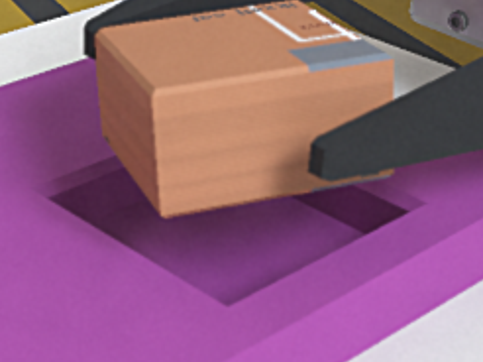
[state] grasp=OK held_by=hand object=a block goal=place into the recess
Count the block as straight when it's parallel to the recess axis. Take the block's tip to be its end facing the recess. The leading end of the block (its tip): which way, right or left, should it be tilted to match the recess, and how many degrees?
Left, 5°

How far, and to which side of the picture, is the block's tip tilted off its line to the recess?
5° to the right

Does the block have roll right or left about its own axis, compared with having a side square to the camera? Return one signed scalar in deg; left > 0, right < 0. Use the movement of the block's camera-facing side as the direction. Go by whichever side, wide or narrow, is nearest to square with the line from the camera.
-18

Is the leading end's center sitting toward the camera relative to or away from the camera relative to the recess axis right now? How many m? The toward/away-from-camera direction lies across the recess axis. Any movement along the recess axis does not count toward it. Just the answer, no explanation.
0.0031 m toward

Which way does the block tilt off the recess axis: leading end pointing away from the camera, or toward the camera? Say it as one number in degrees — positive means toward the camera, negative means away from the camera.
6

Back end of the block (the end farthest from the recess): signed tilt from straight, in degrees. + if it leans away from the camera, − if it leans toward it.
6°

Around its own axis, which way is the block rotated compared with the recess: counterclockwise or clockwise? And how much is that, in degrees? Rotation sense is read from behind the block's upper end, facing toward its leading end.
26 degrees clockwise

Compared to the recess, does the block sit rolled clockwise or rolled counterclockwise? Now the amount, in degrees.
26 degrees clockwise

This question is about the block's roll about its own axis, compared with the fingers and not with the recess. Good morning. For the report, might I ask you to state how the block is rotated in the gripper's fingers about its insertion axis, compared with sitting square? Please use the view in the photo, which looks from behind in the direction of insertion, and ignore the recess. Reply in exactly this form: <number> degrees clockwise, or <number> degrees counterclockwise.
26 degrees clockwise

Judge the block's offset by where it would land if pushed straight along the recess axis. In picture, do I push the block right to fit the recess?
No

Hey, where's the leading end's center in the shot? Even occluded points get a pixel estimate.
(239, 158)

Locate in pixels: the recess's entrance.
(227, 195)

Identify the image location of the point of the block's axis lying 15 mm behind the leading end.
(235, 78)

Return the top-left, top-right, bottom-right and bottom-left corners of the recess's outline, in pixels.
(45, 189), (227, 117), (412, 202), (227, 297)

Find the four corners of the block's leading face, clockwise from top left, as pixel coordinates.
(108, 141), (300, 109), (385, 178), (165, 218)

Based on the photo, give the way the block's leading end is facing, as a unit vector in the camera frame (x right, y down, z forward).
[0.07, 0.92, 0.39]

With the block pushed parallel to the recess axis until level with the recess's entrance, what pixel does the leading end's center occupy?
(236, 204)

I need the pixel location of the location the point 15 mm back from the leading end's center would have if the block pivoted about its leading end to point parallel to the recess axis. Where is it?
(243, 81)

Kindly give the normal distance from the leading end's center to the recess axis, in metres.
0.0036
